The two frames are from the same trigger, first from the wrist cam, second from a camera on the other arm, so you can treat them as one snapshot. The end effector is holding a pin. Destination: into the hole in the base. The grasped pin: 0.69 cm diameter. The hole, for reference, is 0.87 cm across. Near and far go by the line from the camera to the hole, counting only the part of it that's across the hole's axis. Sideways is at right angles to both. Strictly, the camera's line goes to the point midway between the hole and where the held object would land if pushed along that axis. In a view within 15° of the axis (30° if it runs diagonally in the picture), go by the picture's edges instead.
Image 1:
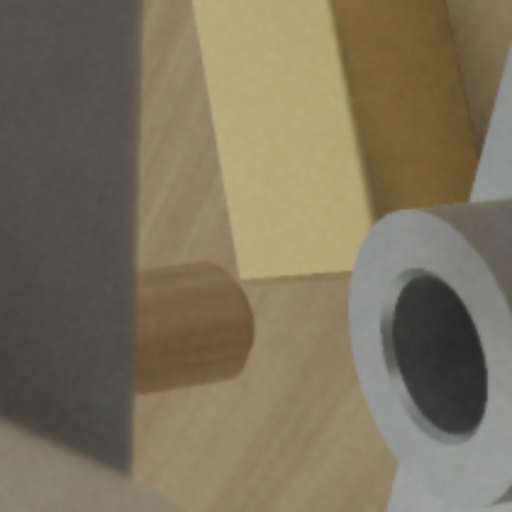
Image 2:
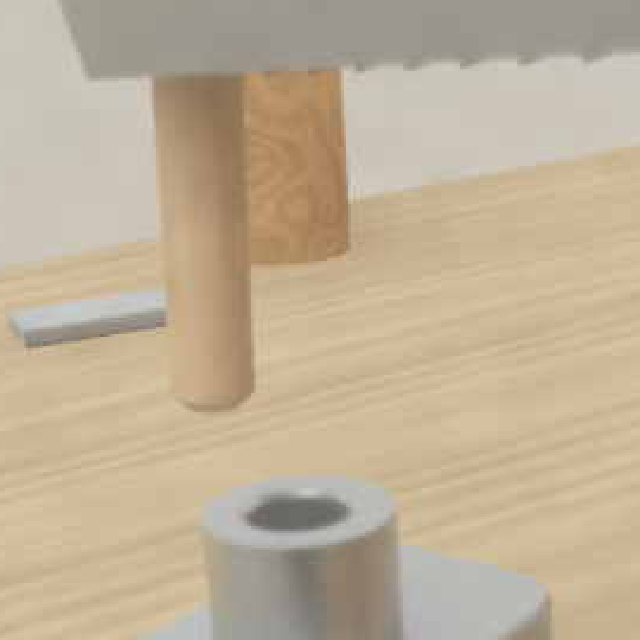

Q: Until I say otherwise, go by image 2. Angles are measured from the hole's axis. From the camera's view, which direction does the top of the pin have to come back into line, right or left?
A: Left
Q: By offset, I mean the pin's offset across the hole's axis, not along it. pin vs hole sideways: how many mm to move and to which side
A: 6 mm, right
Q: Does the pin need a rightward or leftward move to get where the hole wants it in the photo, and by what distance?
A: Rightward, 6 mm
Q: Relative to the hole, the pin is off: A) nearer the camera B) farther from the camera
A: B
